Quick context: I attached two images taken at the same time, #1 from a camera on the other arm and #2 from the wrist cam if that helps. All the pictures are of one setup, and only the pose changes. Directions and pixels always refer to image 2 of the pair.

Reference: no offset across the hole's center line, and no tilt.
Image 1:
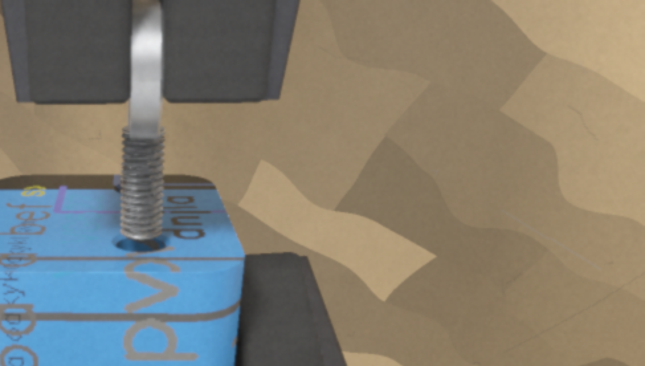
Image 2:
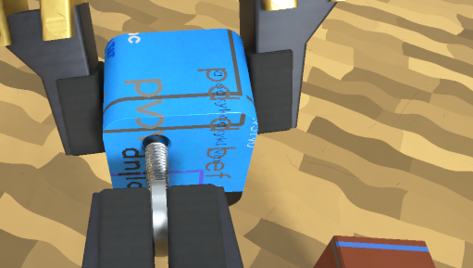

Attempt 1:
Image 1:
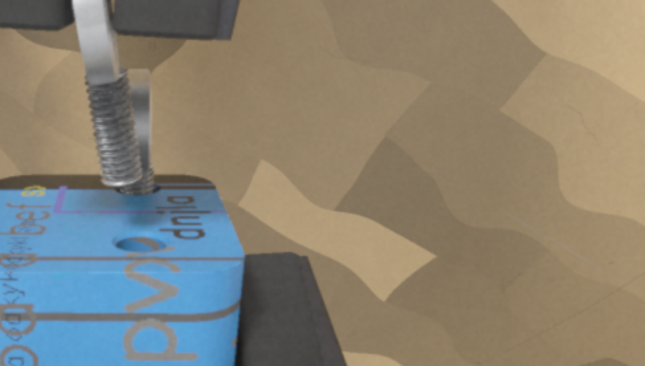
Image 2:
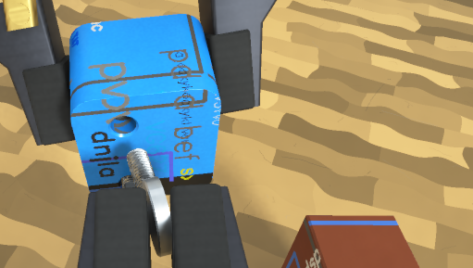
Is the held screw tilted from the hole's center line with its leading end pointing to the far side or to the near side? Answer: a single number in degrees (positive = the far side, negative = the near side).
4.7
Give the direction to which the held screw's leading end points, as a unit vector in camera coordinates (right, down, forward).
[-0.25, -0.78, 0.57]

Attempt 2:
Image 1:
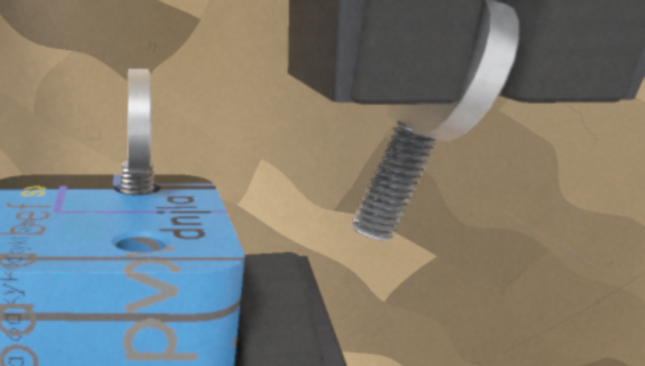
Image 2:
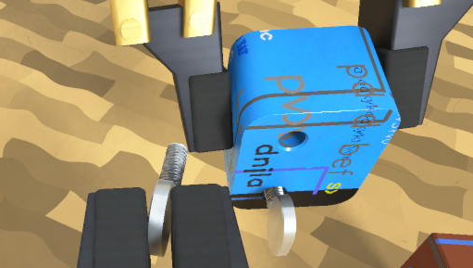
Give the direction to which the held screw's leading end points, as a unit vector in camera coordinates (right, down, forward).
[0.22, -0.86, 0.47]
